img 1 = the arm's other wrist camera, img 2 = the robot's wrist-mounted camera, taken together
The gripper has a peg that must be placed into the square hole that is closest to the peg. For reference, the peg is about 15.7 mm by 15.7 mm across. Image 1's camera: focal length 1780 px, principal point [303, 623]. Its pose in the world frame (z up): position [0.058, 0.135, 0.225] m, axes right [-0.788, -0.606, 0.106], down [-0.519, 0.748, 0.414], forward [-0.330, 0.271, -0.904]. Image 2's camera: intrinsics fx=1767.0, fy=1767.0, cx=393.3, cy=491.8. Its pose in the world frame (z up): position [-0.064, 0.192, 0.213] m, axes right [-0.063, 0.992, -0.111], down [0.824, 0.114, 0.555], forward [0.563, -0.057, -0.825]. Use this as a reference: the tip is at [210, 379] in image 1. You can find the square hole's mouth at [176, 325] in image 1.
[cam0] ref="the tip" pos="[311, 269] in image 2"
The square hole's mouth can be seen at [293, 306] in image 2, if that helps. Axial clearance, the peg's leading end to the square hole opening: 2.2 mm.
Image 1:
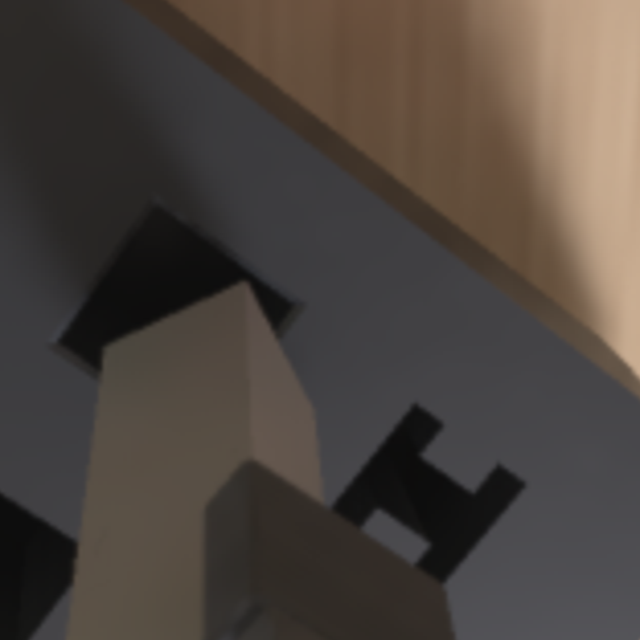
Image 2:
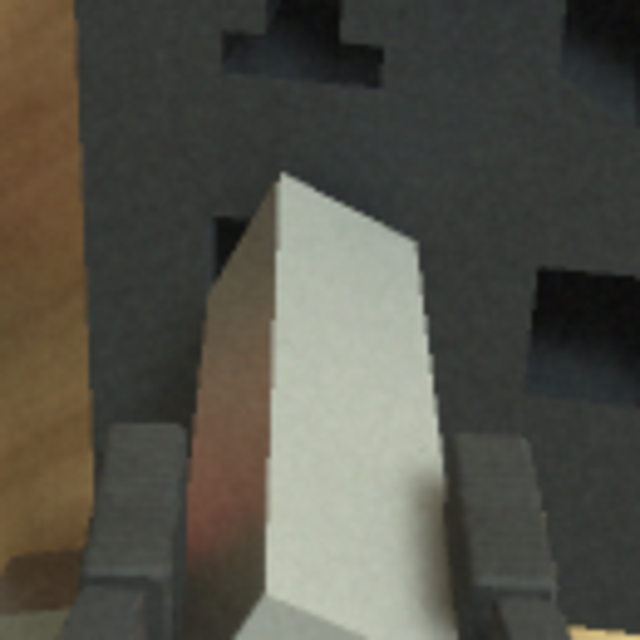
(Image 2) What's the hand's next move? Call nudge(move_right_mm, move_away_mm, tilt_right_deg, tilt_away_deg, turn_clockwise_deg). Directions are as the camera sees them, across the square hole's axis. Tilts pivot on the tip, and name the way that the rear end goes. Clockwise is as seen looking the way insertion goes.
nudge(-0.6, 6.0, -8, 4, -26)
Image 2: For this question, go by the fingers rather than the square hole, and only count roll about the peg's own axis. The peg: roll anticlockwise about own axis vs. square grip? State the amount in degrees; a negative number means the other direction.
-26.4
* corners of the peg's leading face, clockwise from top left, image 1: [104, 346], [245, 281], [313, 410], [177, 471]
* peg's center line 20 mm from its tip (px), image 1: [210, 470]
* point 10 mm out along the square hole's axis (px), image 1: [181, 352]
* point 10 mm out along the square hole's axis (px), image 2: [277, 352]
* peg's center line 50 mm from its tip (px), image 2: [312, 544]
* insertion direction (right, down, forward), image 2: [0.11, -0.55, 0.82]
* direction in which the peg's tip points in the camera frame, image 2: [-0.04, -0.54, 0.84]
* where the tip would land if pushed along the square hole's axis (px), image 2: [314, 260]
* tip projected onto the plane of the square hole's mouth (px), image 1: [209, 372]
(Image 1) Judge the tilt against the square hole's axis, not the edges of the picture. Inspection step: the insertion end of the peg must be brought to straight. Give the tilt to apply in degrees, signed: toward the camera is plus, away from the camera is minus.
-7.3°
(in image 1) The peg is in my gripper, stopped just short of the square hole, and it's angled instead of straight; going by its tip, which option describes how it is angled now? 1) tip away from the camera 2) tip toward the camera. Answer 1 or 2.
2
